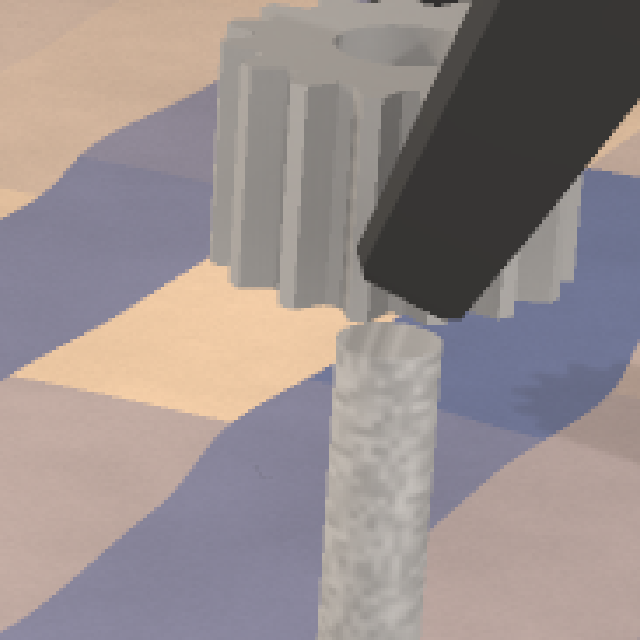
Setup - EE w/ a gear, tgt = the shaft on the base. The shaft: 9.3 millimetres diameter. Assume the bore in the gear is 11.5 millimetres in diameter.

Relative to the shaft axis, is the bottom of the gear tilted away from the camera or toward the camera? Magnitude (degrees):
0°
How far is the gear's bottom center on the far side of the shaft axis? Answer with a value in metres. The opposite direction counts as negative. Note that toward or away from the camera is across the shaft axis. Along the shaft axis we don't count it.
-0.0259
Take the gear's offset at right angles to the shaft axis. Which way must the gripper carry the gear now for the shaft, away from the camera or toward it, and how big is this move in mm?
Away from the camera, 25.9 mm.
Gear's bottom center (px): (391, 262)
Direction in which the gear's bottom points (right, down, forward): [-0.03, 0.92, 0.40]
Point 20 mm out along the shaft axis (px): (404, 120)
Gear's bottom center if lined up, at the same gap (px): (401, 166)
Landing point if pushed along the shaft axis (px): (378, 446)
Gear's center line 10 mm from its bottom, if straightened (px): (399, 144)
